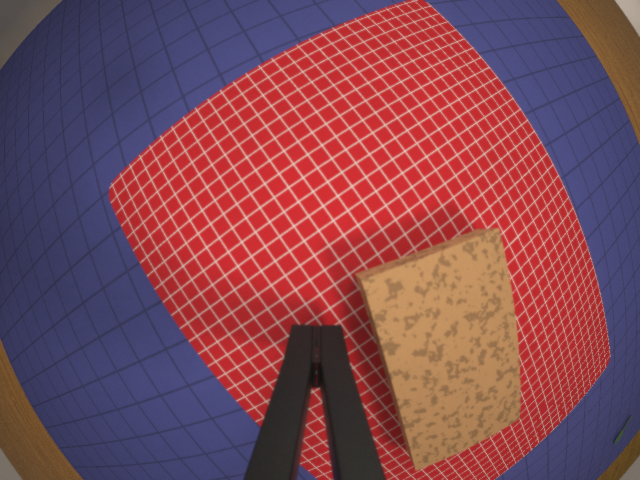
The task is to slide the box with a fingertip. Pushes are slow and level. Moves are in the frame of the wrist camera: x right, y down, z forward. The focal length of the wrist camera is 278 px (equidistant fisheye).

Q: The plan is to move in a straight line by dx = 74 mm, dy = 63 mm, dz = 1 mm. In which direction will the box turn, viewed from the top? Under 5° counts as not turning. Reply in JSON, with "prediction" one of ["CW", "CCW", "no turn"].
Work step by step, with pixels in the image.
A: The push goes from (316, 339) to (444, 428).
In the image, it goes mostly right.
The center of mass is at (454, 361).
The push's line passes below the center of mass.
Pushing right, below the center of mass, turns it counterclockwise.
Answer: {"prediction": "CCW"}

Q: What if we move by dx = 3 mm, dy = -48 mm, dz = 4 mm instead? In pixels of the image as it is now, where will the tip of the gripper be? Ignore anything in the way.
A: (322, 237)

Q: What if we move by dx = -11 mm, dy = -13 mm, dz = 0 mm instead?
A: (292, 312)

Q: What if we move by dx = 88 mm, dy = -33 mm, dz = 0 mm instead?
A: (490, 266)
